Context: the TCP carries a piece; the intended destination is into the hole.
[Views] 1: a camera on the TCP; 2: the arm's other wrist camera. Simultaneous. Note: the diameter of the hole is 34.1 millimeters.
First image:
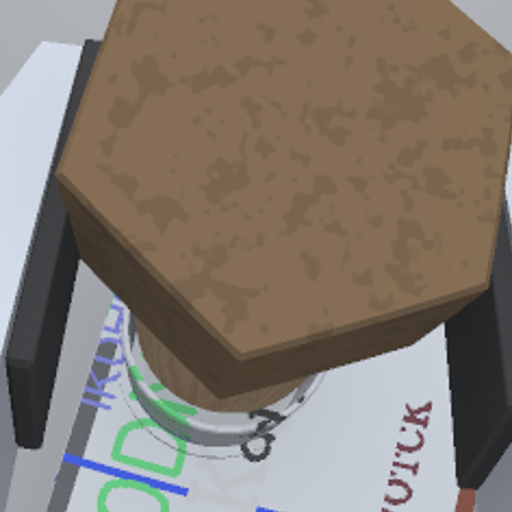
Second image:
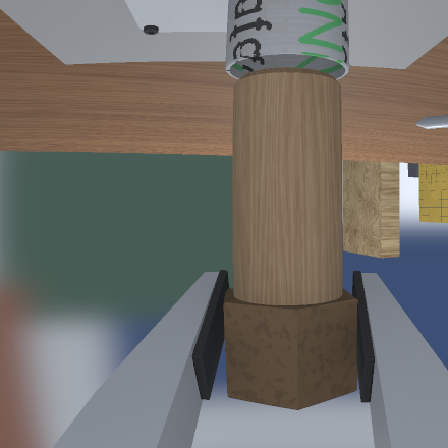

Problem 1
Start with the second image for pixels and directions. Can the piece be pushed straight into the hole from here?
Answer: Yes. It's lined up and straight, so slide it straight in.

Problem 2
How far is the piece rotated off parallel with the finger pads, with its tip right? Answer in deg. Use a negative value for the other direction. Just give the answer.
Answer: 0

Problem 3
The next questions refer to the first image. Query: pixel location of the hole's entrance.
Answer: (229, 327)

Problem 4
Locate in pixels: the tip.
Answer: (230, 321)

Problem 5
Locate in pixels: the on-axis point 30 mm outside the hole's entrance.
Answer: (244, 288)

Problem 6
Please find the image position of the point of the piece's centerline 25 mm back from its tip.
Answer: (242, 288)

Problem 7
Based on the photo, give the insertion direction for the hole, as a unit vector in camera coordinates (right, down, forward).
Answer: [-0.04, 0.49, 0.87]

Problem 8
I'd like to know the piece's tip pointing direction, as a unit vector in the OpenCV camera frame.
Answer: [-0.04, 0.49, 0.87]

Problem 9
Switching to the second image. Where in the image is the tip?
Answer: (287, 80)

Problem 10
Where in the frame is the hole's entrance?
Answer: (287, 71)

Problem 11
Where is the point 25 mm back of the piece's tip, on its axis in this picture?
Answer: (287, 164)

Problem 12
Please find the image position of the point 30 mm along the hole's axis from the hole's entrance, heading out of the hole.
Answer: (286, 173)

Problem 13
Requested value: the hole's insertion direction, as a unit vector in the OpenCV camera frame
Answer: [0.00, -1.00, 0.02]

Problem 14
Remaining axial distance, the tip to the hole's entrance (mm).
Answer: 2.6 mm

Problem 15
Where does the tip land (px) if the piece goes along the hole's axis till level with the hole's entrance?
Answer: (287, 72)

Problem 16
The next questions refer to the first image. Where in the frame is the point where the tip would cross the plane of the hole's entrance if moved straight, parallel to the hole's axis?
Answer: (229, 324)
